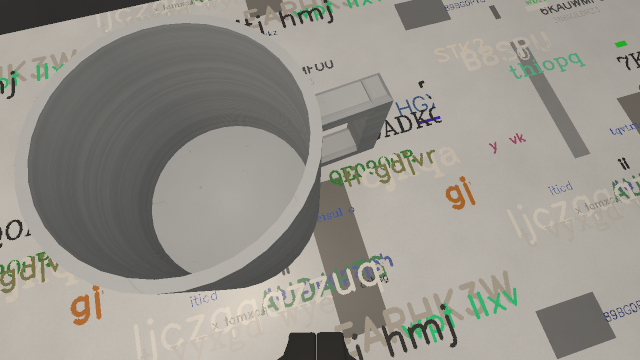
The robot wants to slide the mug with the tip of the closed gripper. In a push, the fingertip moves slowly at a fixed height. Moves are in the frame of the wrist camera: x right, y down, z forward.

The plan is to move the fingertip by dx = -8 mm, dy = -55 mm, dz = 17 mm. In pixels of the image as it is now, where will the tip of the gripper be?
[300, 217]

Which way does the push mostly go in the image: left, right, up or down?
up

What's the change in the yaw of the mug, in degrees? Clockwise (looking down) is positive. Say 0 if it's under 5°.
-11
